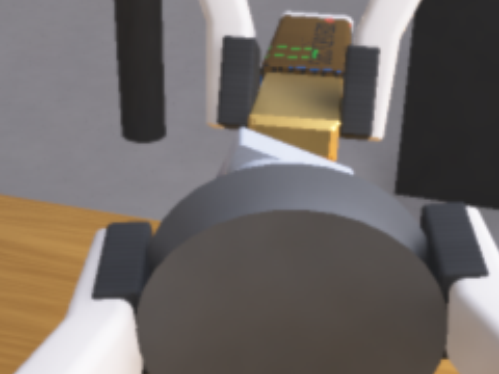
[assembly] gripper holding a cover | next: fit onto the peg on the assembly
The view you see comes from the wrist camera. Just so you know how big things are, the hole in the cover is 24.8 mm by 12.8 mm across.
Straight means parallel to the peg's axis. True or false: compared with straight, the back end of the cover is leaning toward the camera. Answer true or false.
false
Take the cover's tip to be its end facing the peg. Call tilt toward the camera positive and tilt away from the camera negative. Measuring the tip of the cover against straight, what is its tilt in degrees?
+9°
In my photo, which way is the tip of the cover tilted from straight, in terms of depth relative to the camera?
Toward the camera
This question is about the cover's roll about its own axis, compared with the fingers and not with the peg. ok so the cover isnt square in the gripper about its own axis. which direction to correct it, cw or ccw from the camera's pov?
ccw
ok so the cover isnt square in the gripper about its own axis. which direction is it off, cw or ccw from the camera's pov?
cw
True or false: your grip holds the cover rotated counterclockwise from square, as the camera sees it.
False
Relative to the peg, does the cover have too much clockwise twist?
Yes.
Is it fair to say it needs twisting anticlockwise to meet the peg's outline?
Yes
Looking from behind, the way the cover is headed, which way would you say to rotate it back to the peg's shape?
Counterclockwise.
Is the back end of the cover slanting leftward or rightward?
It slants rightward.
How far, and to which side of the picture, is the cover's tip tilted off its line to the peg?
8° to the left
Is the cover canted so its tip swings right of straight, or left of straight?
Left
